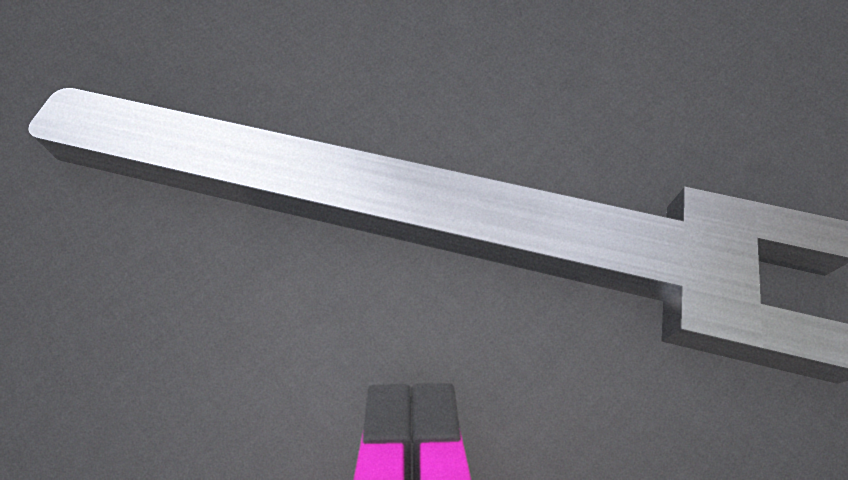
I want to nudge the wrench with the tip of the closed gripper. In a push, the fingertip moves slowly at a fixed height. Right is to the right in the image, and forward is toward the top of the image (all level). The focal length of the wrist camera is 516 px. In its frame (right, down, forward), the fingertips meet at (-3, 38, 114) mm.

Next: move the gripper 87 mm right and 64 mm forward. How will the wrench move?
It slides, and turns counterclockwise by about 20° (seen from above).
